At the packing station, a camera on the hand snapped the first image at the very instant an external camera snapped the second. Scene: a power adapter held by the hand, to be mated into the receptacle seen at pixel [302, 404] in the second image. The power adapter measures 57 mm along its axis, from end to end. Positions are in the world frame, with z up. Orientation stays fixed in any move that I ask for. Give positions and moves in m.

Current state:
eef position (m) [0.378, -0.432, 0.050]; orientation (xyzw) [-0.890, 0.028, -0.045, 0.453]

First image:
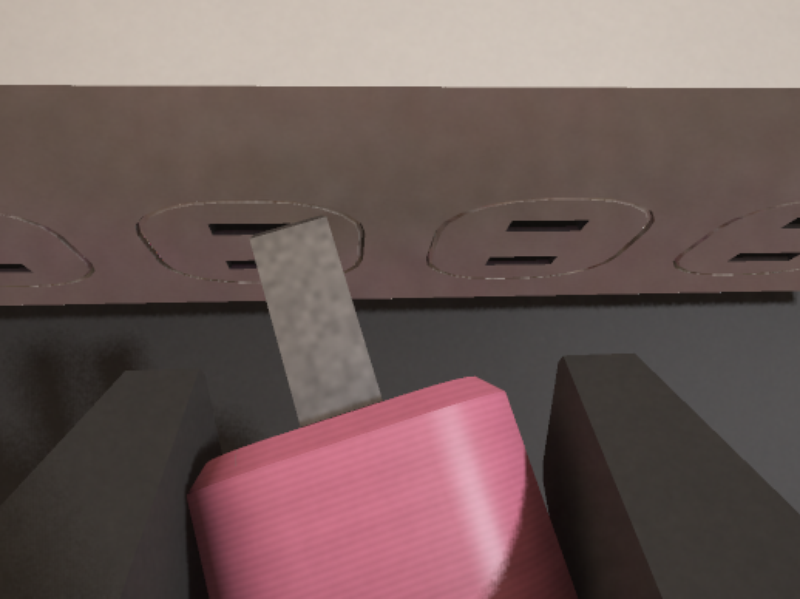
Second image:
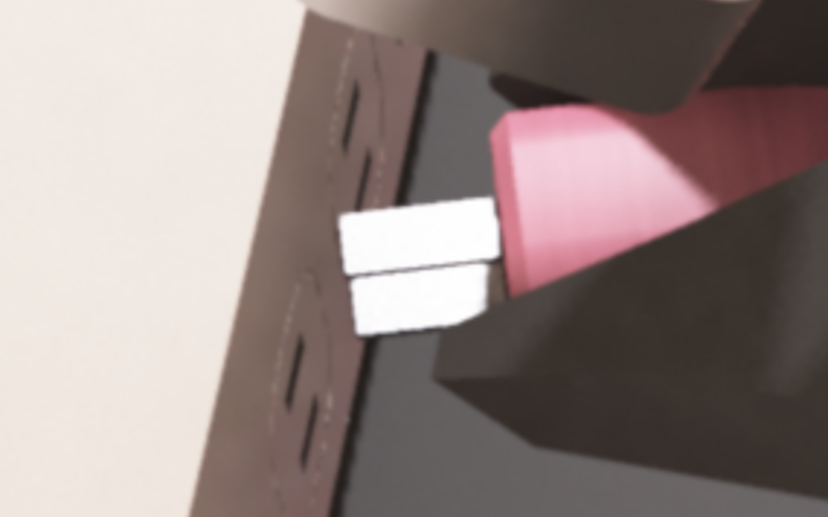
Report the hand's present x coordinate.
0.378

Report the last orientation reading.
[-0.890, 0.028, -0.045, 0.453]

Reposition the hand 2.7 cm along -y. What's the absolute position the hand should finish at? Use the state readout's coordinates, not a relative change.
[0.378, -0.459, 0.050]
